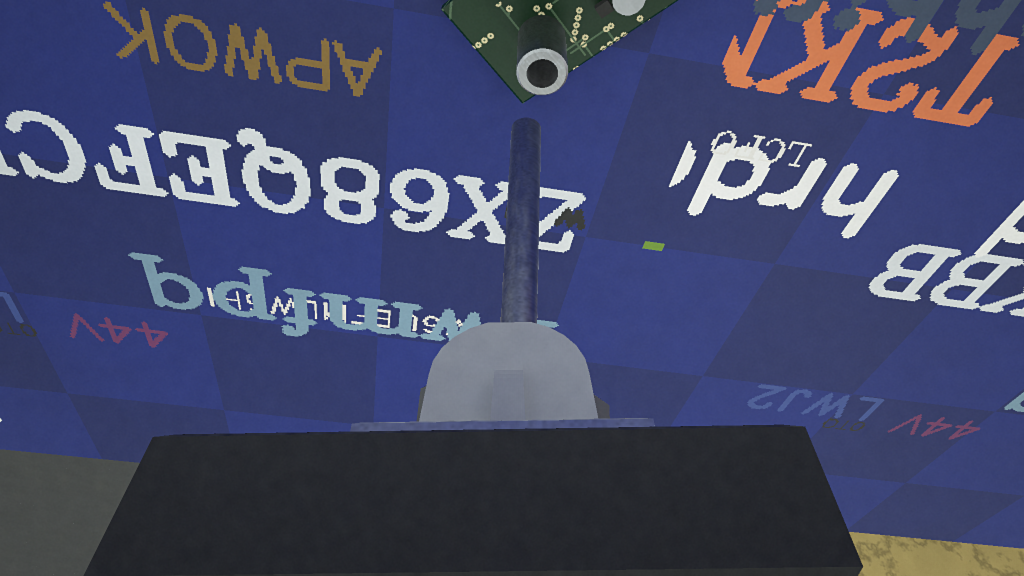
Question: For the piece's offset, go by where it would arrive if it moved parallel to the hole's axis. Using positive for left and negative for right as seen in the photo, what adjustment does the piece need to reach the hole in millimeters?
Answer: -2.9 mm
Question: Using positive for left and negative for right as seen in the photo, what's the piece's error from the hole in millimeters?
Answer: +2.9 mm
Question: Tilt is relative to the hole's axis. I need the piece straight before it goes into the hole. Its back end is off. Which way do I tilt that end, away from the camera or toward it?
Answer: Toward the camera.
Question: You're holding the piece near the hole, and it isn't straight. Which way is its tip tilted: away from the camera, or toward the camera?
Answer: toward
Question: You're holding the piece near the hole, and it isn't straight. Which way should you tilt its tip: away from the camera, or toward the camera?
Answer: away
